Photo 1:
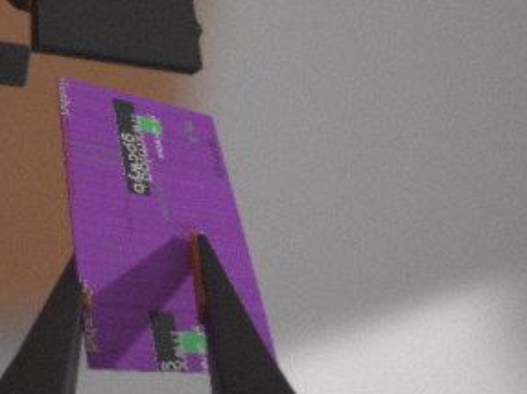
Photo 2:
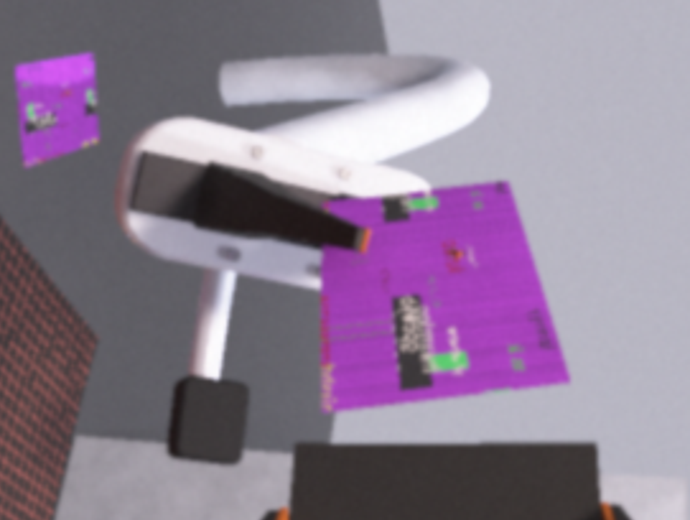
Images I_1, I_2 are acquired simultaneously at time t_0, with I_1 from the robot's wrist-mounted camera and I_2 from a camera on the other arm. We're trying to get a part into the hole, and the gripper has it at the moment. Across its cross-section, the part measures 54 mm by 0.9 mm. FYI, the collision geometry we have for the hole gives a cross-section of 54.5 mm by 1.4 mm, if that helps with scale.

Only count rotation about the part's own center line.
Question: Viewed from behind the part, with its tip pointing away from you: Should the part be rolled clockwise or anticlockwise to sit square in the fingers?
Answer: Anticlockwise

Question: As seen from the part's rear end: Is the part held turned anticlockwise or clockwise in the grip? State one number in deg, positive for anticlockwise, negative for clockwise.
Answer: -30

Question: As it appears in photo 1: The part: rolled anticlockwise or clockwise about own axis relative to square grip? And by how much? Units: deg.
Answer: Clockwise, 30 degrees

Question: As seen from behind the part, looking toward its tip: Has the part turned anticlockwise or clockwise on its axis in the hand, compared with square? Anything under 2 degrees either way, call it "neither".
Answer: Clockwise
